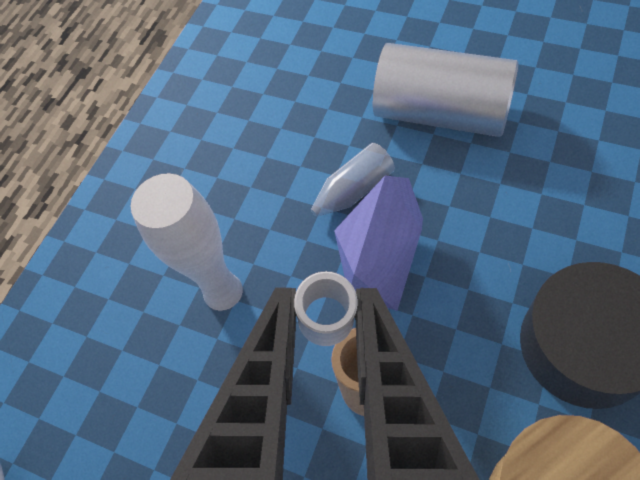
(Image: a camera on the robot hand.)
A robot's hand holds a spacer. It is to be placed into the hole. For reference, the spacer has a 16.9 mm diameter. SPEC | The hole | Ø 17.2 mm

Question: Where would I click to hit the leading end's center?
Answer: (325, 317)

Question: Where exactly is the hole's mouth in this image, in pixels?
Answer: (365, 358)

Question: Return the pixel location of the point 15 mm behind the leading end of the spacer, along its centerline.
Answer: (325, 307)

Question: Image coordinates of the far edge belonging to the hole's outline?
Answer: (359, 334)

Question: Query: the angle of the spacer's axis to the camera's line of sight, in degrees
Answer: 12°

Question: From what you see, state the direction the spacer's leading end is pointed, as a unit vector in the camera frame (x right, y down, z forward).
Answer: [0.00, 0.33, 0.94]

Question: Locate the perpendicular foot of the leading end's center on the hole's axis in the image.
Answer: (360, 329)

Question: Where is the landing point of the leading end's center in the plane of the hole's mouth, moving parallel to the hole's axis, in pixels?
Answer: (334, 348)

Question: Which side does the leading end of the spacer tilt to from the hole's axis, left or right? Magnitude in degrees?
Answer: Left, 4°

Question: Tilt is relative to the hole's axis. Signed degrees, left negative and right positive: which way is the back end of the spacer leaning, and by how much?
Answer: +4°

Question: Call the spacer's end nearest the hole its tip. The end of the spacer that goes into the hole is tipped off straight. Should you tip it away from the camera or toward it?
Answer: toward

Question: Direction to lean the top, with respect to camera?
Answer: Away from the camera.

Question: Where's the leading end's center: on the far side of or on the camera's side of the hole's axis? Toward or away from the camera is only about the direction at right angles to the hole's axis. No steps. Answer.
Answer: Far side

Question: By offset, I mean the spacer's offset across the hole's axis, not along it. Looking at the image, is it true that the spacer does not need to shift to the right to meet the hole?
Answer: No

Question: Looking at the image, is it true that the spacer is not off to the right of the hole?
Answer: Yes

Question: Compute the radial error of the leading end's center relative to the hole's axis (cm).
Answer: 1.11 cm
